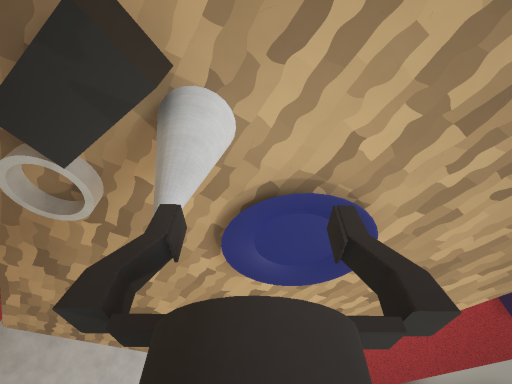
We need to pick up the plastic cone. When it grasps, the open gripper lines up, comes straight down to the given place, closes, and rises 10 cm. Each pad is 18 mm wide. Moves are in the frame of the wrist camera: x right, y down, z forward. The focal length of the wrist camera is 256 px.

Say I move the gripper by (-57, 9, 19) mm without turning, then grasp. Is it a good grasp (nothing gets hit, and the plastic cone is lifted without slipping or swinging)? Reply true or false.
true

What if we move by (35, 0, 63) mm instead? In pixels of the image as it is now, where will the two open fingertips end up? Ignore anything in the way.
(251, 208) and (351, 209)

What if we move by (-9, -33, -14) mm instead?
(156, 150) and (318, 151)

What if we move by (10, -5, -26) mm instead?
(190, 209) and (370, 210)

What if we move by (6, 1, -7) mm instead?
(193, 218) and (345, 219)
